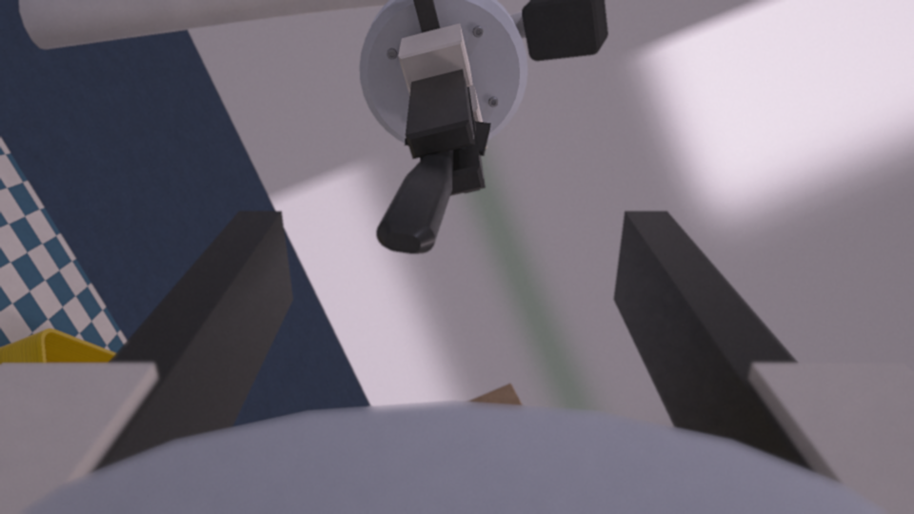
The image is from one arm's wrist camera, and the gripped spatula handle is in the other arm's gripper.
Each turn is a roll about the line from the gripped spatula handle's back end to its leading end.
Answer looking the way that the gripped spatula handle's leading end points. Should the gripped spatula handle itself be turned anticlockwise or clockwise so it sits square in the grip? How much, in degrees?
19 degrees clockwise

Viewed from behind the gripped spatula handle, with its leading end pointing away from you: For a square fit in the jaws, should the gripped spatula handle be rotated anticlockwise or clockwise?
clockwise

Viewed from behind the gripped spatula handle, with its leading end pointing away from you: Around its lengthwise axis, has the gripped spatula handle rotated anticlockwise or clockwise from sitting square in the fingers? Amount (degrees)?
19 degrees anticlockwise

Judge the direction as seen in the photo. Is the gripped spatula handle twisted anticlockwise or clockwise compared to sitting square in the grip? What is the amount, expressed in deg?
19 degrees clockwise
